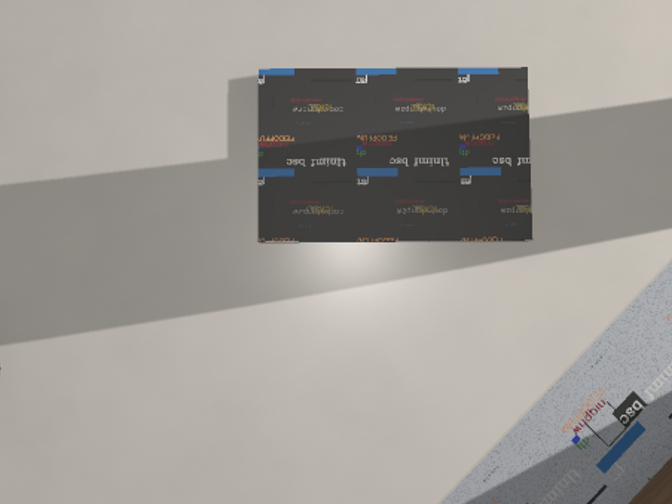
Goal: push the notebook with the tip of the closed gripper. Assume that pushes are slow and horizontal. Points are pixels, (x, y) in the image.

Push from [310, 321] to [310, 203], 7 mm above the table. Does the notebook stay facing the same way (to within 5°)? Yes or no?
No
